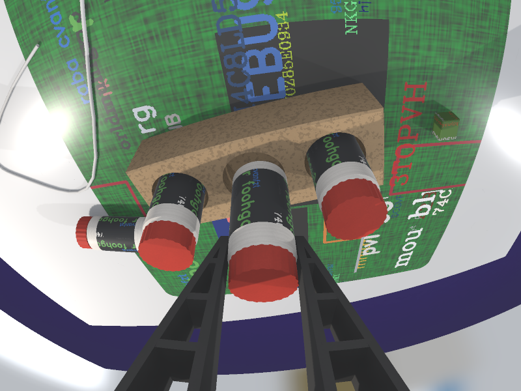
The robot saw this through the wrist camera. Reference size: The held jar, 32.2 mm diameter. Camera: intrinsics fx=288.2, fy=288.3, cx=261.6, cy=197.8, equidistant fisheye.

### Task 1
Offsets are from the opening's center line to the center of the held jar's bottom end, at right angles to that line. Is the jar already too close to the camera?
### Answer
No

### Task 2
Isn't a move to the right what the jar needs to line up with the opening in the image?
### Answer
No

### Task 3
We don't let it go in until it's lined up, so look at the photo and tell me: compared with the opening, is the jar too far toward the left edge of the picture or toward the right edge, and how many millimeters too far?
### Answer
Toward the right edge, 3.4 mm
